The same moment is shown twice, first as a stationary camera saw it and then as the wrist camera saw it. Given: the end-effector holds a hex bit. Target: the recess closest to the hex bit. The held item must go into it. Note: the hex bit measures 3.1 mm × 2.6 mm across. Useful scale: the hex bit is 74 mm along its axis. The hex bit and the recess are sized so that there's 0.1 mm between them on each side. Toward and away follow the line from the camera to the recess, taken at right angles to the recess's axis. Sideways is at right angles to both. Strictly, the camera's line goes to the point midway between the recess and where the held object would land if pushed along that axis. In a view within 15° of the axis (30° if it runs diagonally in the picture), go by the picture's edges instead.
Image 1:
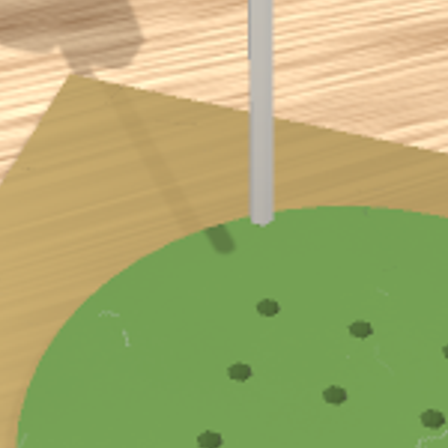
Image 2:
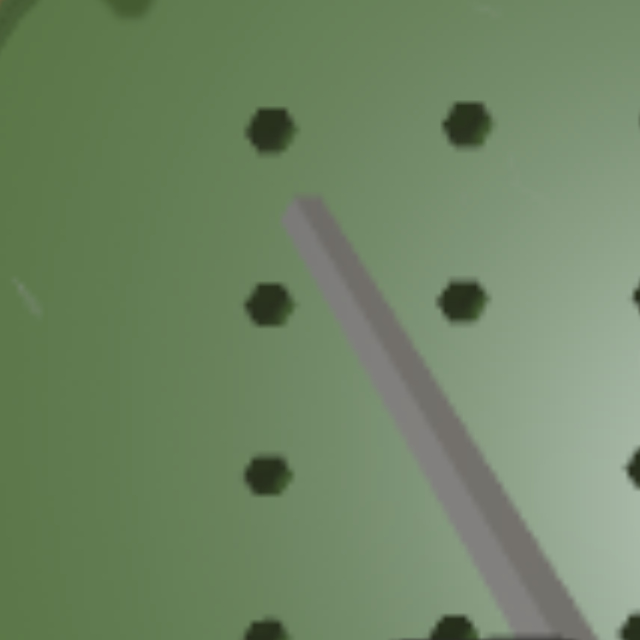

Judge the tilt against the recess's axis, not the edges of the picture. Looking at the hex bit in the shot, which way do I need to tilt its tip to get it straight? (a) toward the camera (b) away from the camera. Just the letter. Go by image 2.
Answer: a
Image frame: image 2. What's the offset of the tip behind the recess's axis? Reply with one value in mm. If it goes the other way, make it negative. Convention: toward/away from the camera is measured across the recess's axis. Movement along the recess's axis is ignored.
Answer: -1
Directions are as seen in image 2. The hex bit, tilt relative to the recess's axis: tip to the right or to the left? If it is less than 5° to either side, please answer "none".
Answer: none
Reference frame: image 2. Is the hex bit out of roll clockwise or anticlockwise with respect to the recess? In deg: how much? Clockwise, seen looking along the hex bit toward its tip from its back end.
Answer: Can't tell exactly from this view: somewhere between 7.0° clockwise and 24.0° anticlockwise. A closer look or another angle would help.
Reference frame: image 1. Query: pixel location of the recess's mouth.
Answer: (268, 307)
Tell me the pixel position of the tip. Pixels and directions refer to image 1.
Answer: (261, 219)
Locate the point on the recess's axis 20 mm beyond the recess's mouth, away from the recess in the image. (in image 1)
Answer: (270, 190)
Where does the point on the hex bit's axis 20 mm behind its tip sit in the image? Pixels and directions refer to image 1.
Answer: (261, 88)
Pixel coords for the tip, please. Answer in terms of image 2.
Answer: (306, 218)
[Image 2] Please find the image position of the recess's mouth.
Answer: (271, 130)
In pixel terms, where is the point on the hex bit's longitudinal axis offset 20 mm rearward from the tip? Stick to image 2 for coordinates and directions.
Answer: (385, 350)
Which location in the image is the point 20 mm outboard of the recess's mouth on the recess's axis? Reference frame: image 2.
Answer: (347, 252)
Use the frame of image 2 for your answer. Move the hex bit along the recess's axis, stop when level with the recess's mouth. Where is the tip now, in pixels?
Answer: (254, 130)
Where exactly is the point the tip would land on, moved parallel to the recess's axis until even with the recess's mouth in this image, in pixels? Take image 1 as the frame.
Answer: (260, 305)
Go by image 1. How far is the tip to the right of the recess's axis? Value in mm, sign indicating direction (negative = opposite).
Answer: -1
